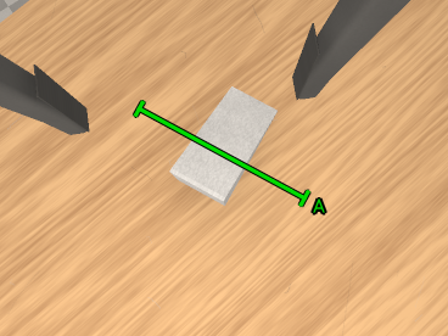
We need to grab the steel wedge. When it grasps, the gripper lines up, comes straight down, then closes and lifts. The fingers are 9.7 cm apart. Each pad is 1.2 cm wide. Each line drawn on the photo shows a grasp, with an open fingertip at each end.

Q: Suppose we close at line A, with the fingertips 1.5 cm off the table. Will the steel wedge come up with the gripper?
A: Yes
